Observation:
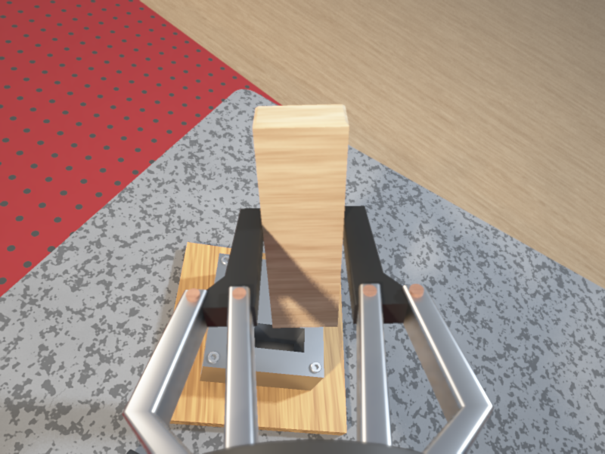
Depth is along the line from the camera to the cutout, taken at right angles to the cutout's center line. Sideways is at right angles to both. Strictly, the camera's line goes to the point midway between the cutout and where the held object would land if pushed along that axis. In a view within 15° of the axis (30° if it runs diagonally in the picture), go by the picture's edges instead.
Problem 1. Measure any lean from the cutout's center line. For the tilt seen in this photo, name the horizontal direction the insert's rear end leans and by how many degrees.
Left, 20°
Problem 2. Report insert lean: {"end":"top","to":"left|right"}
{"end":"top","to":"left"}
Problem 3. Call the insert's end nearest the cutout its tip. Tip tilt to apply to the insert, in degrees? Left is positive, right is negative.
+20°
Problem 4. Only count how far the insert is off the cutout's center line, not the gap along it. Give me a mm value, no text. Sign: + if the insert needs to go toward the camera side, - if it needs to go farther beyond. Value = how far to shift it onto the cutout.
-11.2
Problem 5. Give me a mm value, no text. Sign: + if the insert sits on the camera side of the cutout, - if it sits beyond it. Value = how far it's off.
11.2
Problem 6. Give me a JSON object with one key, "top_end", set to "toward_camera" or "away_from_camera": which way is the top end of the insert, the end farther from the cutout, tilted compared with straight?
{"top_end": "away_from_camera"}
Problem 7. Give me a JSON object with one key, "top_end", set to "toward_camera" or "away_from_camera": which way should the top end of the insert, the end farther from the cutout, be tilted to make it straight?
{"top_end": "toward_camera"}
